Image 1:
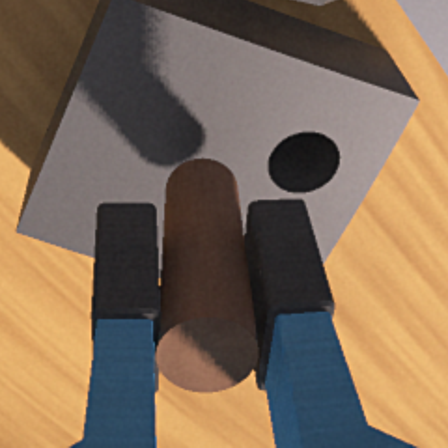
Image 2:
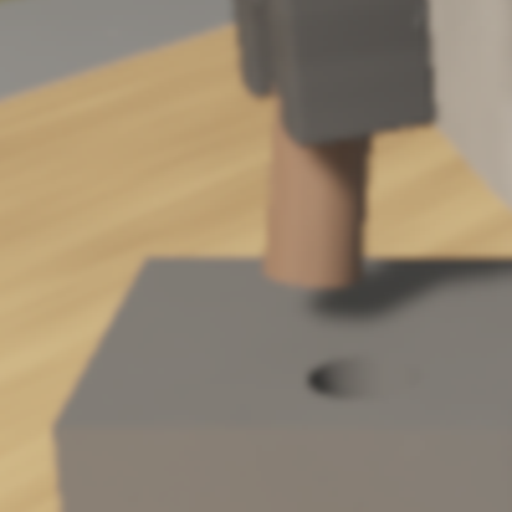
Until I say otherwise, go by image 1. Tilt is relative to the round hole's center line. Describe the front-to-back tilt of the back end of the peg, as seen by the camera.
Leaning toward the camera
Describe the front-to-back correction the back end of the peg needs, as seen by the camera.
Leaning away from the camera
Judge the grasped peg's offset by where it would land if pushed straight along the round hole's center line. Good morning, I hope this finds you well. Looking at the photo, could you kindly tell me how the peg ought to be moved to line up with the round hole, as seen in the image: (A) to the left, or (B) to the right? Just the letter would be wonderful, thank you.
B
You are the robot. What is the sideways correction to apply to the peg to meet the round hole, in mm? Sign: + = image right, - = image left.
+19 mm
